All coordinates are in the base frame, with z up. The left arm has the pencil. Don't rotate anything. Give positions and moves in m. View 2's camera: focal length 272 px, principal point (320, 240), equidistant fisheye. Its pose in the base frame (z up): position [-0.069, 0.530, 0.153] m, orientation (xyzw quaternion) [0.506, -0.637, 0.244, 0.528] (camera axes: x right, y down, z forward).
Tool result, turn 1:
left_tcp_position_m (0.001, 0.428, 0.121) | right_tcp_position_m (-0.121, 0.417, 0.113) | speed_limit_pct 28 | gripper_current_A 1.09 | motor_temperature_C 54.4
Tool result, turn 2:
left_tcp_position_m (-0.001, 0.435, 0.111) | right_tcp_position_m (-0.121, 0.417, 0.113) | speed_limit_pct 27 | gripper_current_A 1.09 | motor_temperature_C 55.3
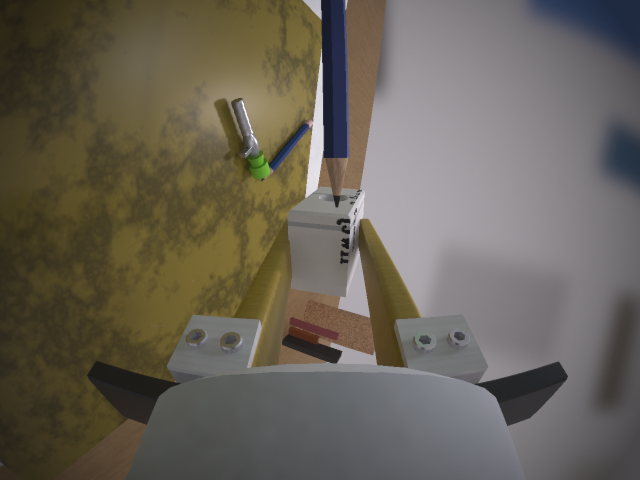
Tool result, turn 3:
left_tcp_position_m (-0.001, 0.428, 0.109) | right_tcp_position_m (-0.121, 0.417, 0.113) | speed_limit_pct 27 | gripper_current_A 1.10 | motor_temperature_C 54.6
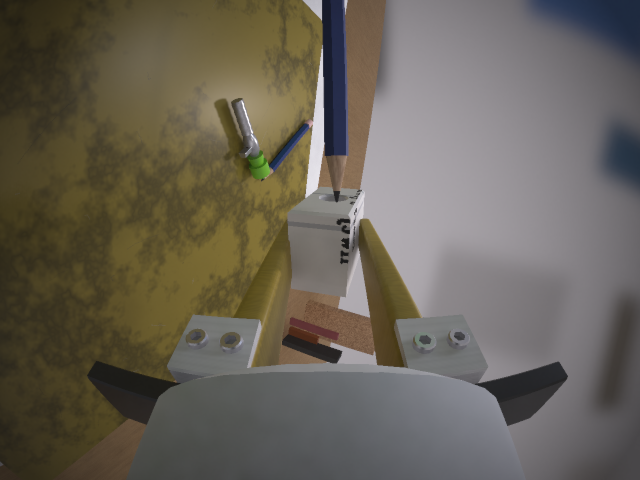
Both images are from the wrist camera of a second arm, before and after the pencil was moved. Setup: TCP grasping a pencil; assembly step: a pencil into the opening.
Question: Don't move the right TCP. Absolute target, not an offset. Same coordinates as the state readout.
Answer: (-0.121, 0.417, 0.113)
